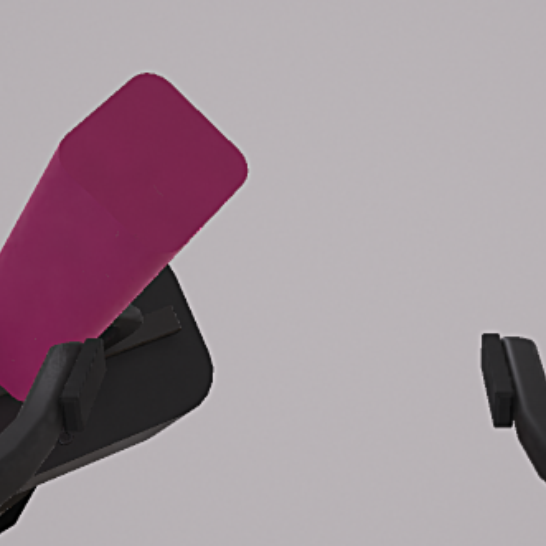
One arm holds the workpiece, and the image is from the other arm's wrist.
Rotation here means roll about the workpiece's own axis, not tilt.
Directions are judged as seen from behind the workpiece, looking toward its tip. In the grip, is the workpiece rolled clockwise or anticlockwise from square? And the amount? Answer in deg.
25° clockwise
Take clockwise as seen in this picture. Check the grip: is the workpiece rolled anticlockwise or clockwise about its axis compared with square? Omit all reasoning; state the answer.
anticlockwise
